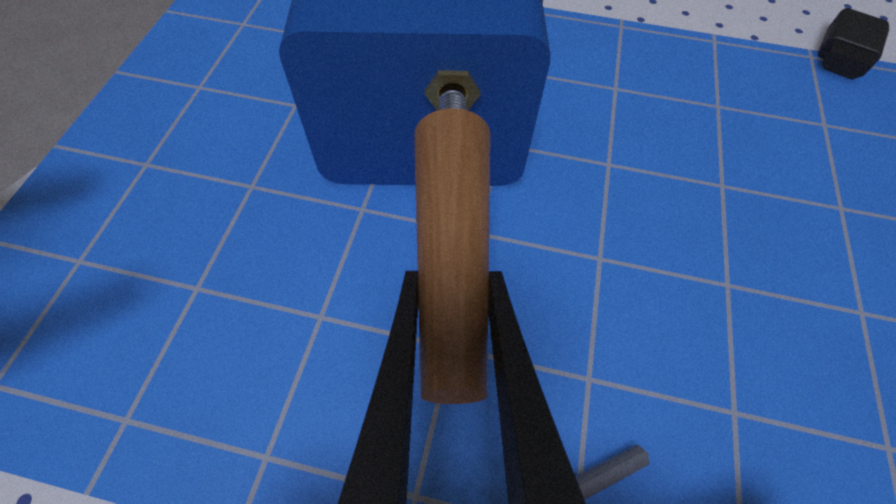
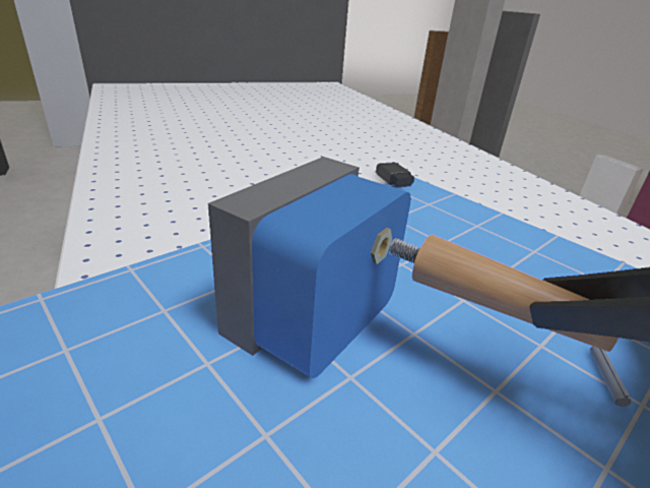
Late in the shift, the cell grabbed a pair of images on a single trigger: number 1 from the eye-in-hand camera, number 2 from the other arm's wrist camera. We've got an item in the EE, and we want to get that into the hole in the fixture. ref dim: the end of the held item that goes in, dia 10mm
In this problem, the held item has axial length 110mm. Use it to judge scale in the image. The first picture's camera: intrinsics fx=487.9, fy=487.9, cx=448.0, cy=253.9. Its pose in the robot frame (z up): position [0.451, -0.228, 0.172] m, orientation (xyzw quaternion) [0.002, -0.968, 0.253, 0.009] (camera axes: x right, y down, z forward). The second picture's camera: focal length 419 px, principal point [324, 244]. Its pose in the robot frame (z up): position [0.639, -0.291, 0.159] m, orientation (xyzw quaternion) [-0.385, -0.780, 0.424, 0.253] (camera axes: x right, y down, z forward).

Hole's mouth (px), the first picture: [452, 94]
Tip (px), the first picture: [452, 99]
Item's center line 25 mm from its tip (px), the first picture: [452, 150]
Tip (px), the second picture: [392, 246]
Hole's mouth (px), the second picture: [383, 246]
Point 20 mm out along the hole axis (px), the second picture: [415, 259]
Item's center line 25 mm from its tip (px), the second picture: [434, 262]
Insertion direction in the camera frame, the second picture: [-0.81, -0.34, 0.47]
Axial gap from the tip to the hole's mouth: 5.7 mm
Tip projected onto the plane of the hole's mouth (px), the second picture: [384, 242]
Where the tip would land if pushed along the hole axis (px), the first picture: [452, 89]
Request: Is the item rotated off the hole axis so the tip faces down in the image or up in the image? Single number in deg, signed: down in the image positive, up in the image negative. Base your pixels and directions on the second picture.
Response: 0
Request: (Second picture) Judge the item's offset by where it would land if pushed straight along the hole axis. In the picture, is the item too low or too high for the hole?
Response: It's too high in the picture.
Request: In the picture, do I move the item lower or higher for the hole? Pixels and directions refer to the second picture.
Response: Move it lower in the picture.
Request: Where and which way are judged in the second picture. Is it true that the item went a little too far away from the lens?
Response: No
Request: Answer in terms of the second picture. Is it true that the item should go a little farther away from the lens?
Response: Yes
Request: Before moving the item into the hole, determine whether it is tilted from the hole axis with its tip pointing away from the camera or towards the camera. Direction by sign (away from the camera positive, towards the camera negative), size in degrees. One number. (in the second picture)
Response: 0
